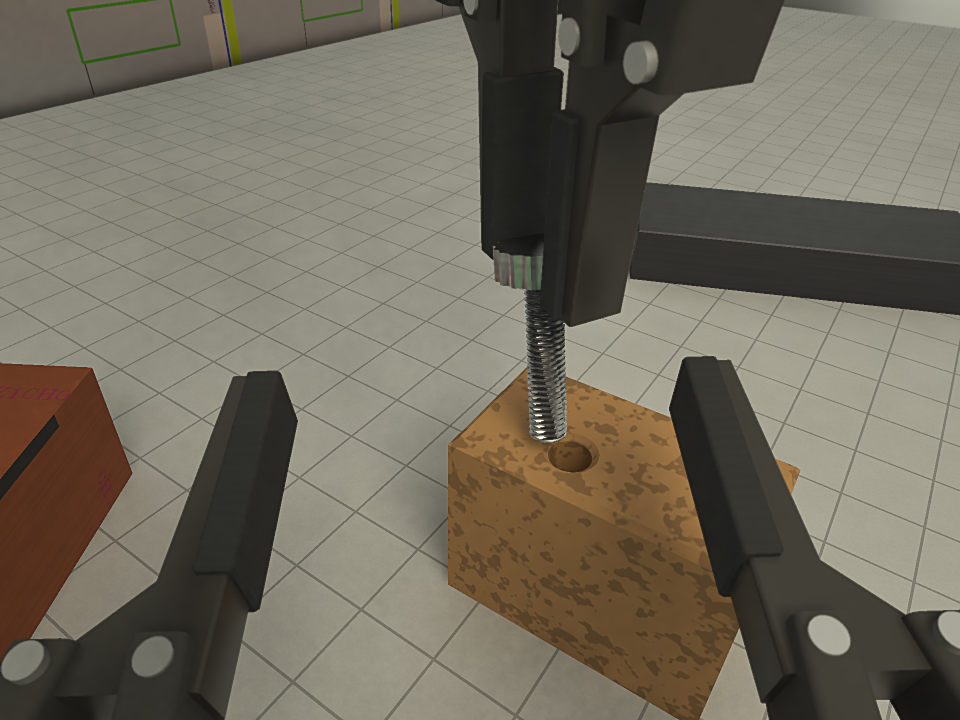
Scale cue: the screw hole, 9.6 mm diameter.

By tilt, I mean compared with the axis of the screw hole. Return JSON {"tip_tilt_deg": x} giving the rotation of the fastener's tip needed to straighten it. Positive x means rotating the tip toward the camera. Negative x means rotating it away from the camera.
{"tip_tilt_deg": -13}
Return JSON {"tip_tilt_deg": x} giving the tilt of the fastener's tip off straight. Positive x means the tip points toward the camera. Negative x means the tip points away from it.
{"tip_tilt_deg": 13}
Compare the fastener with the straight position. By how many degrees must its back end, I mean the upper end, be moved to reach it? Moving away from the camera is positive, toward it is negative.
-13°
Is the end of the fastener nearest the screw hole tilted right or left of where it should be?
right
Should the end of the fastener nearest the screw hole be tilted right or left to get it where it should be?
left
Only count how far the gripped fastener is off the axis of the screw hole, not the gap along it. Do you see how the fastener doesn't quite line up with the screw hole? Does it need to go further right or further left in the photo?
It needs to go further right.
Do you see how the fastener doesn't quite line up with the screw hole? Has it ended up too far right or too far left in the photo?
It's ended up too far left.
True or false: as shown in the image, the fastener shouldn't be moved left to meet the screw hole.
True
